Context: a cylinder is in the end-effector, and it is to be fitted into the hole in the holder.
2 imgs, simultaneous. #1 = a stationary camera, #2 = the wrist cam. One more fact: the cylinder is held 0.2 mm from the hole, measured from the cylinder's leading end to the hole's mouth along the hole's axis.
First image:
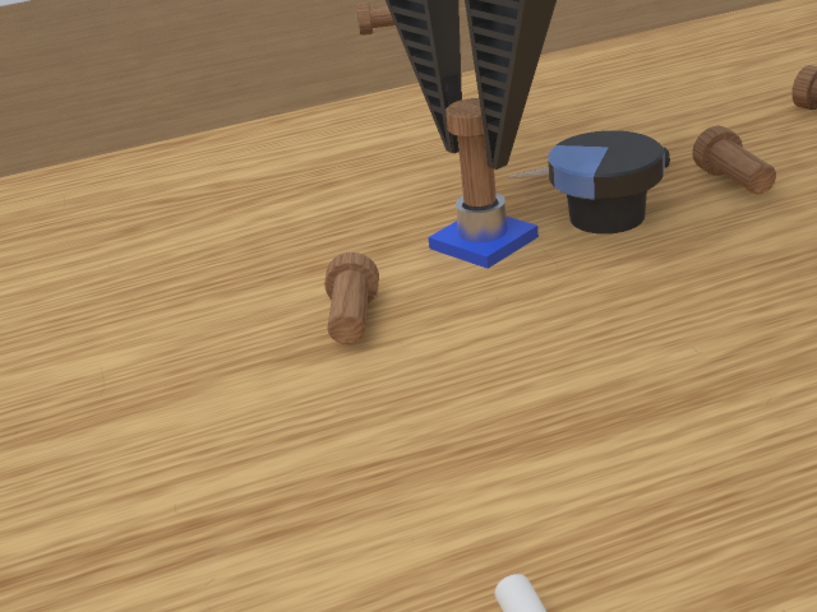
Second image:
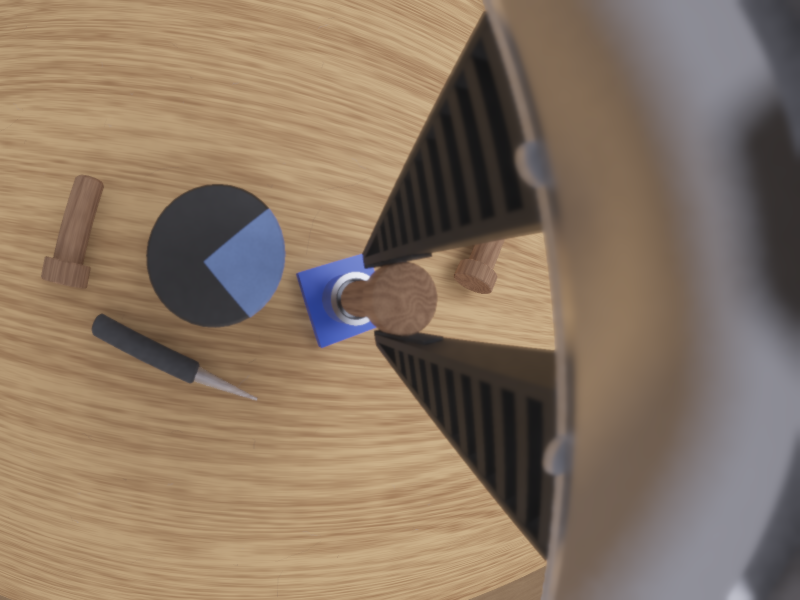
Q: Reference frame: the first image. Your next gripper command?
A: It's lined up and straight, so slide it straight in.
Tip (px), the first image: x=480, y=201
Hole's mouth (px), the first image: x=480, y=202
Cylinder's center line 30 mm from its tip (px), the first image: x=474, y=131
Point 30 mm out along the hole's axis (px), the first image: x=473, y=131
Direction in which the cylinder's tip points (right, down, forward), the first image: [0.11, 0.86, 0.50]
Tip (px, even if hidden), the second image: x=356, y=298
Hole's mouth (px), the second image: x=356, y=298
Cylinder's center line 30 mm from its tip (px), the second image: x=391, y=298
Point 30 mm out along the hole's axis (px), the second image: x=391, y=298
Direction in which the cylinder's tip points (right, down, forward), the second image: [-0.43, 0.00, 0.90]
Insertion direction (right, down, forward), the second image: [-0.43, 0.00, 0.90]
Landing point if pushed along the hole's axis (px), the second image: x=356, y=298
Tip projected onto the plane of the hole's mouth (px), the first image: x=480, y=202
